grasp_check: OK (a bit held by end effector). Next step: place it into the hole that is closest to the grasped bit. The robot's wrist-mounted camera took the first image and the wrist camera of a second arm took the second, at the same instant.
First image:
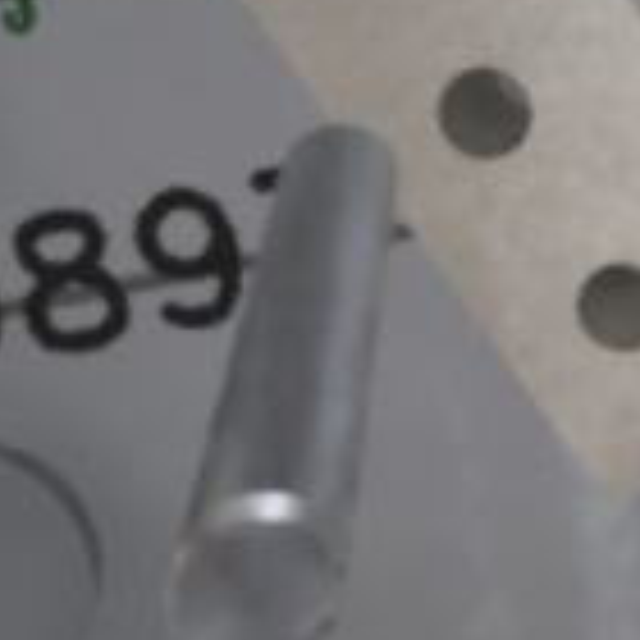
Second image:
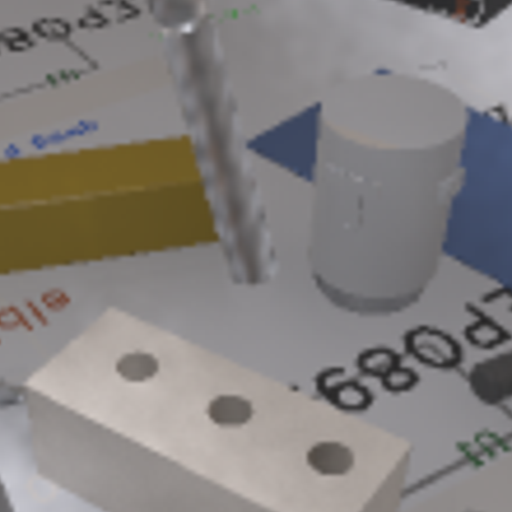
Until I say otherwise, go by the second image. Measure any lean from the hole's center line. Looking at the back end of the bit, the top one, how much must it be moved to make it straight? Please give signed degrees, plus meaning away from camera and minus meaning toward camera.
-8°
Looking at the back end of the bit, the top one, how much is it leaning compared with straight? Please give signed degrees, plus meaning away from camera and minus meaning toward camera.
+8°
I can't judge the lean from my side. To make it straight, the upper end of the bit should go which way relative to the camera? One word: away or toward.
toward
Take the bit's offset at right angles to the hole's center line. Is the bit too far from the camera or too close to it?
Too close to the camera, by 1.1 mm.
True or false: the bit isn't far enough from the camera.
True
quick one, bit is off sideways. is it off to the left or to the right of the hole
to the right
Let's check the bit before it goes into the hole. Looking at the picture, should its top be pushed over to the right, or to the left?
Right
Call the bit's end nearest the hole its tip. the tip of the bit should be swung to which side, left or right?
left
